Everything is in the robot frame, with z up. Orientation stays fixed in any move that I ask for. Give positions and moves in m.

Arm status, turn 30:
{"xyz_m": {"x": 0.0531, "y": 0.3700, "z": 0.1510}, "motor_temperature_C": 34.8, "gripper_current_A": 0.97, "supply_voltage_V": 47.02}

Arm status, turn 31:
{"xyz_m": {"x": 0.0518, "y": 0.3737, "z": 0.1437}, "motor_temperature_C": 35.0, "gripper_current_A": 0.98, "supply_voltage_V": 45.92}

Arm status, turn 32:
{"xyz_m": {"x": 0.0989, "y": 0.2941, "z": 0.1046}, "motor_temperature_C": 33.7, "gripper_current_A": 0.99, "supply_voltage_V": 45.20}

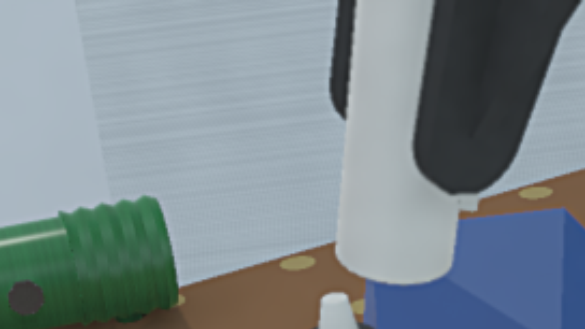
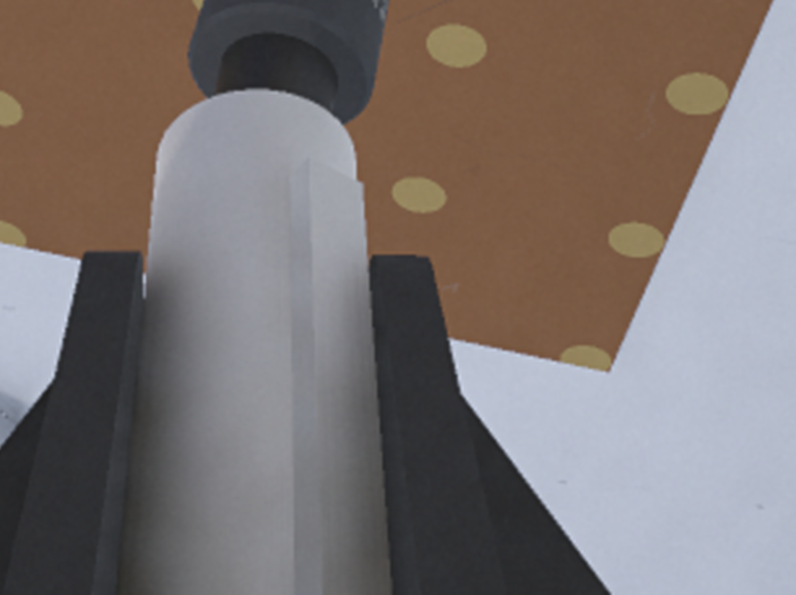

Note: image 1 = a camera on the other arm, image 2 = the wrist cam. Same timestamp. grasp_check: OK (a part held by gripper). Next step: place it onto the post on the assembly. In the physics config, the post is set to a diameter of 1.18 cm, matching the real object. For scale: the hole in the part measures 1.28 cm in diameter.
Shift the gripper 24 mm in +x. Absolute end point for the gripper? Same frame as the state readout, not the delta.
{"x": 0.1229, "y": 0.2941, "z": 0.1046}
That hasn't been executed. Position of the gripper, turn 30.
{"x": 0.0531, "y": 0.3700, "z": 0.1510}
